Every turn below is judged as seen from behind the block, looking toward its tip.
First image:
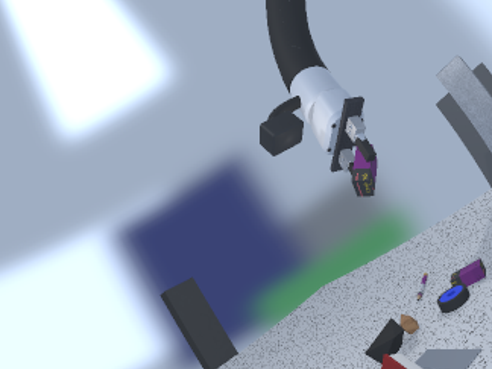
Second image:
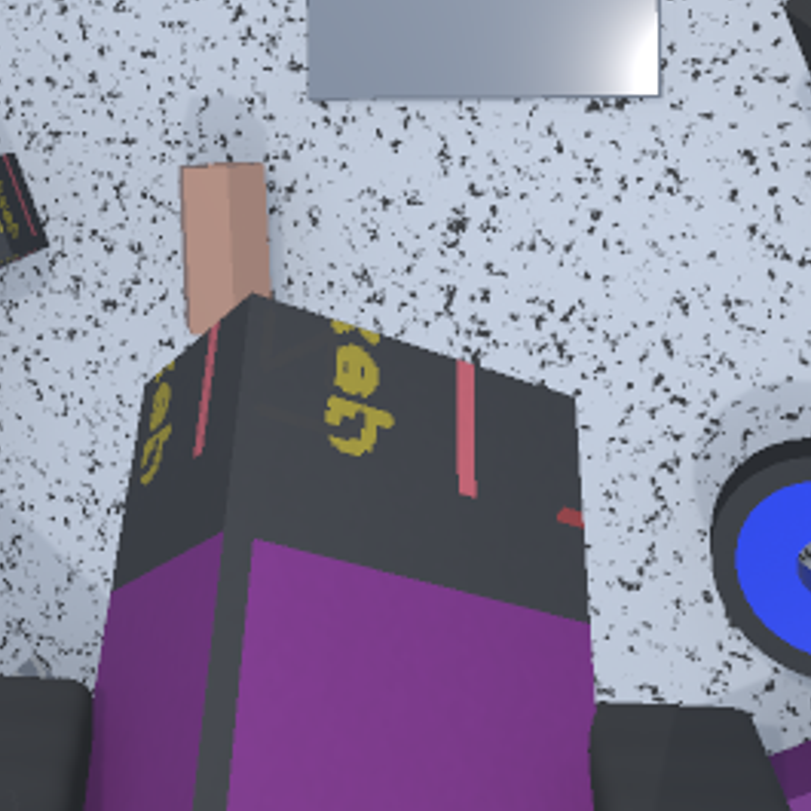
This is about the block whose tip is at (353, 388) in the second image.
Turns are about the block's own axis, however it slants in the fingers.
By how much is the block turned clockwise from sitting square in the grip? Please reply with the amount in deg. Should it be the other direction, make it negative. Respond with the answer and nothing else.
26
